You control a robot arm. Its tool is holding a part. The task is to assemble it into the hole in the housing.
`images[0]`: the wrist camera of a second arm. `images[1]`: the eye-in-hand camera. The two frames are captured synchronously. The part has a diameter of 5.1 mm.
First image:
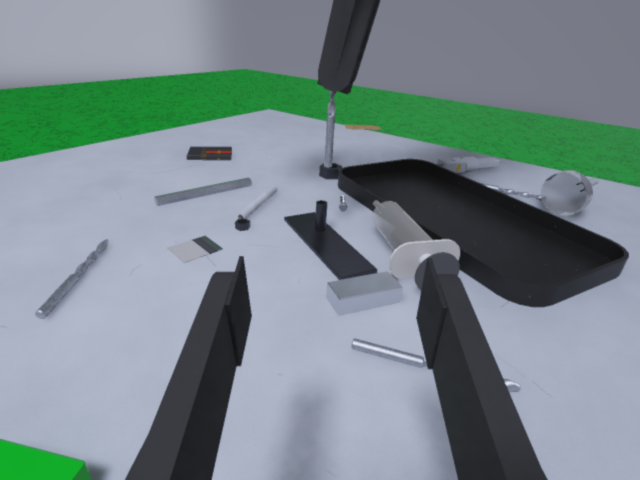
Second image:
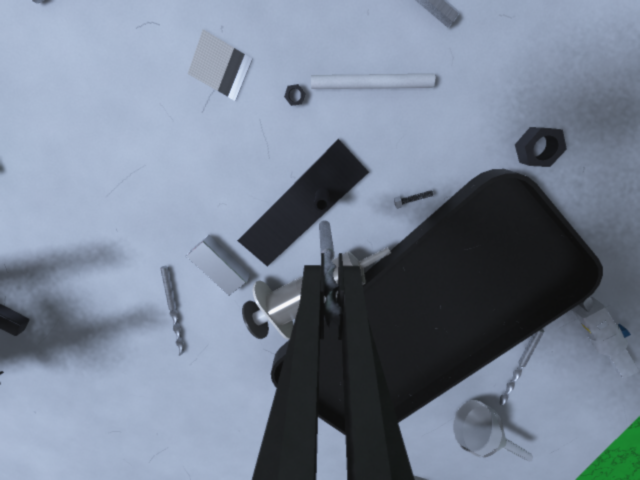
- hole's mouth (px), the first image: x=321, y=202
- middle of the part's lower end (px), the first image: x=327, y=166
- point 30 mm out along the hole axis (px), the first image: x=324, y=159
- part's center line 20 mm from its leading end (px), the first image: x=329, y=136
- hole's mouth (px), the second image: x=321, y=204
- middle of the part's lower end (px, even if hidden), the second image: x=324, y=225
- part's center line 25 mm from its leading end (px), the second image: x=326, y=247
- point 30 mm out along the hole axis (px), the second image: x=320, y=224
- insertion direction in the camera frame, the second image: [0.02, -0.39, 0.92]
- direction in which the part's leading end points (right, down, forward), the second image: [-0.02, -0.38, 0.93]
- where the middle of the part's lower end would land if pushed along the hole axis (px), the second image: x=325, y=208
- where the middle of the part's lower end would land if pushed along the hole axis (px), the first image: x=325, y=202
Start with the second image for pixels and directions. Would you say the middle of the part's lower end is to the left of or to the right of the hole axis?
right
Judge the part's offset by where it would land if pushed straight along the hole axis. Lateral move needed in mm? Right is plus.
-1.8 mm
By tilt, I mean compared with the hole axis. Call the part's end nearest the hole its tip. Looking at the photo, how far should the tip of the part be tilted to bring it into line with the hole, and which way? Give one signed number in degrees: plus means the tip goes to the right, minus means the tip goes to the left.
2.5°
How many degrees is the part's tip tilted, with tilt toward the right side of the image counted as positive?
-2.5°
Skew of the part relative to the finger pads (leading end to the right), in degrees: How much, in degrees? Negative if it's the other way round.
-2.5
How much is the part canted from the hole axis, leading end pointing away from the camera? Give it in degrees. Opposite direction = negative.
0.9
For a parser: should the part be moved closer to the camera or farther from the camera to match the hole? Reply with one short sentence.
It should be moved closer to the camera.
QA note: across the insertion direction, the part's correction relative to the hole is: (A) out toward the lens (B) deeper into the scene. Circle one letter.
A
